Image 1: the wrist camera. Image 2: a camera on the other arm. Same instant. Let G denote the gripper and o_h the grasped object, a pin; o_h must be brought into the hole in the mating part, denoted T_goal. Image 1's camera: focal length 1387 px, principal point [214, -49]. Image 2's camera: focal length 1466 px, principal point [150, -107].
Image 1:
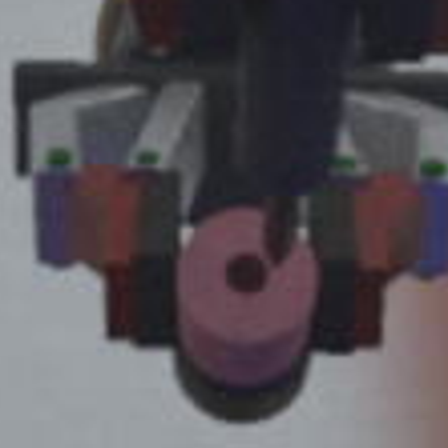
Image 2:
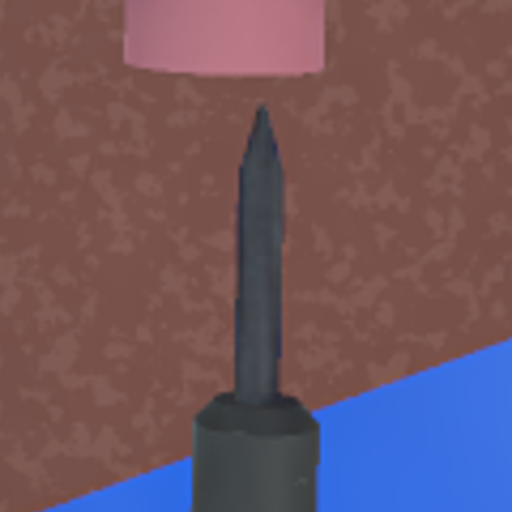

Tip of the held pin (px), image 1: [276, 266]
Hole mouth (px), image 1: [246, 273]
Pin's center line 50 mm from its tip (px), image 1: [293, 68]
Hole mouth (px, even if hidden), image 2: [223, 64]
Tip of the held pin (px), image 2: [262, 103]
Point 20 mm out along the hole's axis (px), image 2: [218, 262]
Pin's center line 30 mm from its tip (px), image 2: [256, 409]
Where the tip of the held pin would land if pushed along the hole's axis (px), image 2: [263, 64]
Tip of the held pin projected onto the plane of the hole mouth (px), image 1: [275, 276]

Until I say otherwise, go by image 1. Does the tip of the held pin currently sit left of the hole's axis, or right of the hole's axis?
Right

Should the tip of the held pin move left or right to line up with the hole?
Left

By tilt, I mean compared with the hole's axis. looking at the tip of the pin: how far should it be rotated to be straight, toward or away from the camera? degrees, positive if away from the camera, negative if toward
+6°

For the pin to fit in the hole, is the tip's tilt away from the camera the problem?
No

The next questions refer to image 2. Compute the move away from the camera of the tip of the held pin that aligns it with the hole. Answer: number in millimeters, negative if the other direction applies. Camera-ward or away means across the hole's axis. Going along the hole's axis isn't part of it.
-0.6
